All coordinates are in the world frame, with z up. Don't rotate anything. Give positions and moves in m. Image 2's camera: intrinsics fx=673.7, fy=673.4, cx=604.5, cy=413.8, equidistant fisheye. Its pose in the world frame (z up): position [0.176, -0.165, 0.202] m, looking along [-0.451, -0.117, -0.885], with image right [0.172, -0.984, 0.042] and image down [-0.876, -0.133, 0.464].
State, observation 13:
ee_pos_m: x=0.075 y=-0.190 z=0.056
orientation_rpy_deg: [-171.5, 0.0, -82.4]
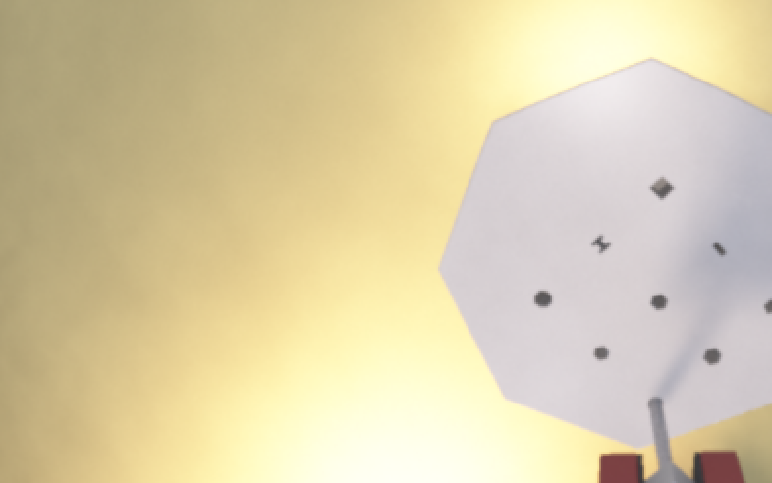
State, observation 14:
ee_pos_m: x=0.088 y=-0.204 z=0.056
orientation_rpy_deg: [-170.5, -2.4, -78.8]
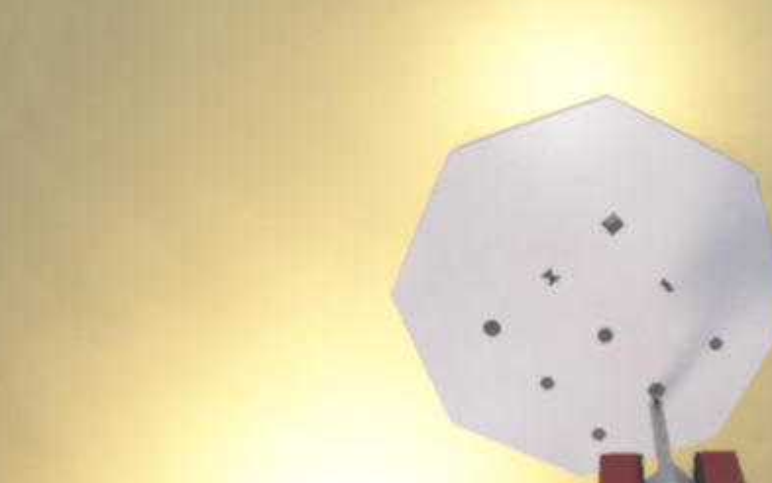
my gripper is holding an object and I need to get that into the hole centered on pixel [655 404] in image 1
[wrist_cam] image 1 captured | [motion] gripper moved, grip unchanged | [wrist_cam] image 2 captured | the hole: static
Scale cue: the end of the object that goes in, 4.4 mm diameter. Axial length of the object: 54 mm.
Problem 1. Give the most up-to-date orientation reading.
[-170.5, -2.4, -78.8]
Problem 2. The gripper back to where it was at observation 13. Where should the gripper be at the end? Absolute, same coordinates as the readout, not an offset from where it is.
x=0.075 y=-0.190 z=0.056
